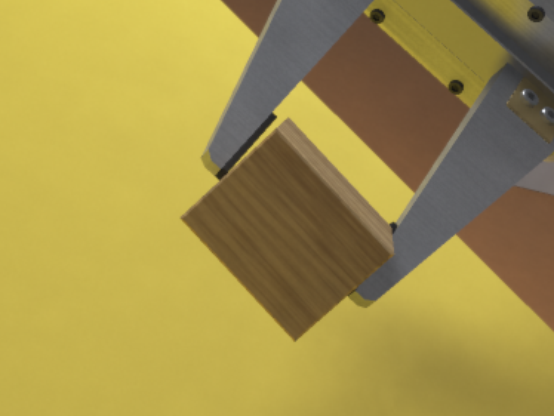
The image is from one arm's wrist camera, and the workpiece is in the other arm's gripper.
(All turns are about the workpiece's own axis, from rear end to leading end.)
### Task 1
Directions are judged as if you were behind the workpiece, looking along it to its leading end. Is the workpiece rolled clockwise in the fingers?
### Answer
No
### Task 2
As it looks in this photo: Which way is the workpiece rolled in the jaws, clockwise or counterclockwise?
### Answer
Clockwise
